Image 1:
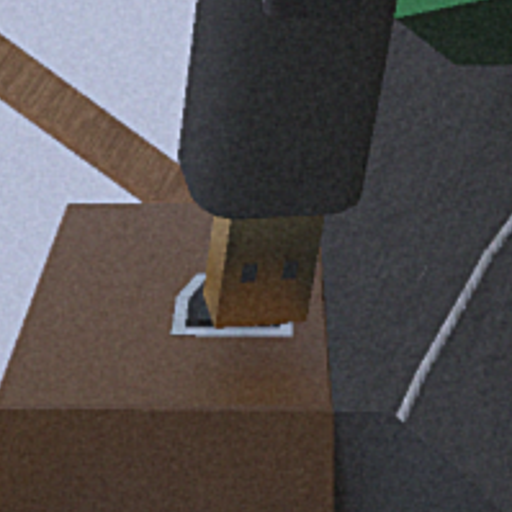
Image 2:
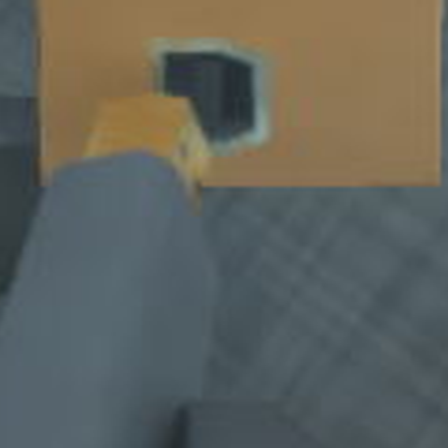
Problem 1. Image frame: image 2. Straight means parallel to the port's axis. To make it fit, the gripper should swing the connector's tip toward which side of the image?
Left

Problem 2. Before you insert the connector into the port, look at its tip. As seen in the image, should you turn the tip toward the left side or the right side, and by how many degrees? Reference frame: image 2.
The left side, 7 degrees

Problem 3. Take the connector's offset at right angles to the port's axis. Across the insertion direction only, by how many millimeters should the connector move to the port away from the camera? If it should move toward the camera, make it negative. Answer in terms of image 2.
-1.7 mm

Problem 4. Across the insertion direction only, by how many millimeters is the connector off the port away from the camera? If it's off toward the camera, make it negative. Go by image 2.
+1.7 mm

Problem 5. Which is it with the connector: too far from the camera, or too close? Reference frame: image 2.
Too far from the camera, 1.7 mm.

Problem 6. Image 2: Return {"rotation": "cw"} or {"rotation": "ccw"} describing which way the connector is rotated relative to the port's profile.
{"rotation": "ccw"}

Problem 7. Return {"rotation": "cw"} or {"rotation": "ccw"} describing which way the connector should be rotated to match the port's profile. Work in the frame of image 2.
{"rotation": "cw"}

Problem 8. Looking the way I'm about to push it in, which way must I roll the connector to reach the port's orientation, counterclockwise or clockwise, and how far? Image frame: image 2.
Clockwise, 17°.

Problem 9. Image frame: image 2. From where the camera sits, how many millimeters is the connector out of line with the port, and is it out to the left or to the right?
4.2 mm, to the left

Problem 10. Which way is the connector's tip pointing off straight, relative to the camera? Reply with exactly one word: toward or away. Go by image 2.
toward

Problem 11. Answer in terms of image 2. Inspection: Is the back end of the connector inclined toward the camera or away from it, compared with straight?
The back end is inclined 9° away from the camera.
